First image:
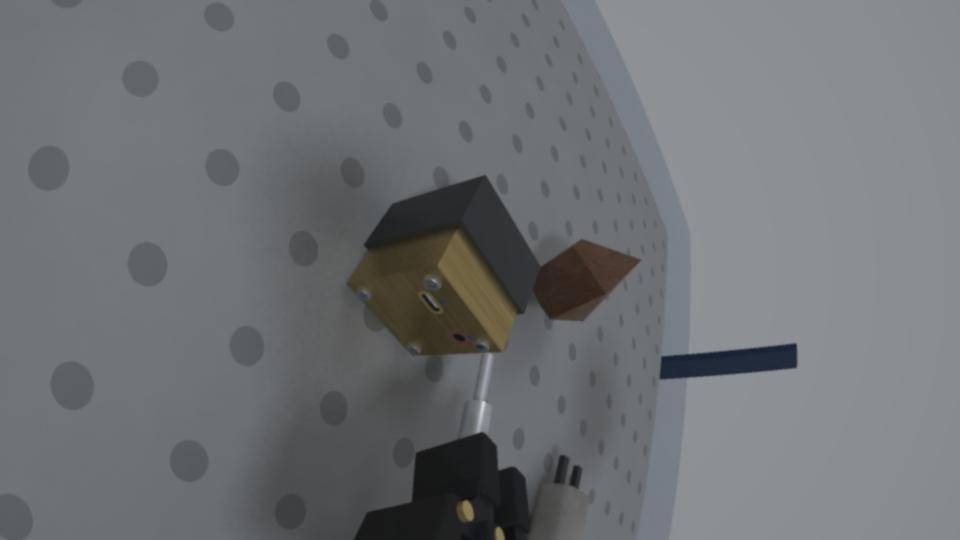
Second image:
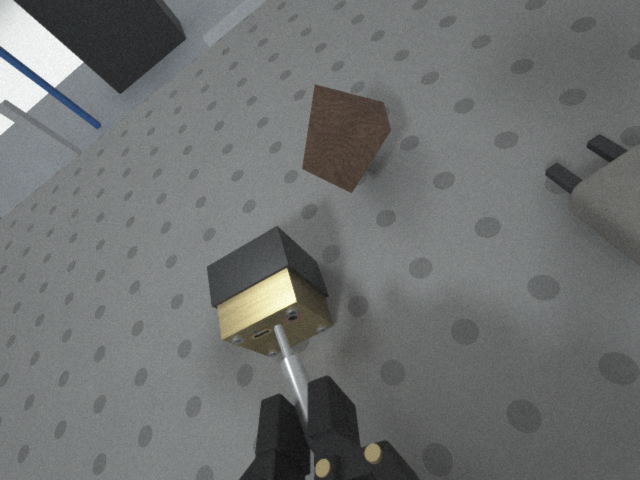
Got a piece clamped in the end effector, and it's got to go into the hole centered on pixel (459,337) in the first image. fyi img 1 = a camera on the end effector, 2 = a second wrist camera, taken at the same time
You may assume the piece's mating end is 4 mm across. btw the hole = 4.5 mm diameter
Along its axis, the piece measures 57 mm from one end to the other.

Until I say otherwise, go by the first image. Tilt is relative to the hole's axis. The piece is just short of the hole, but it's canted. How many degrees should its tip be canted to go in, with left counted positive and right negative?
-10°

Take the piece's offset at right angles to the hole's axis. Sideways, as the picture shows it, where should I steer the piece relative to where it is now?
Further left

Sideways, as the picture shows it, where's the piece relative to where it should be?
Too far right

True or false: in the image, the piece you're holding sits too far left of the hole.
False

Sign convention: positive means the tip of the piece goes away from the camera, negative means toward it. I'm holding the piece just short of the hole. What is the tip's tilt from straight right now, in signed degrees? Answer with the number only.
-3

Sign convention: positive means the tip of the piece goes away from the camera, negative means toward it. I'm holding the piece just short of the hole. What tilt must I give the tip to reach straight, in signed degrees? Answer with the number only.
3

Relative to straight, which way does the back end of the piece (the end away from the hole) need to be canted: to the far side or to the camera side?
Camera side

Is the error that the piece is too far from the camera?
No

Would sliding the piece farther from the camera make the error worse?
No

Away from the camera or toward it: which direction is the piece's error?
Toward the camera.
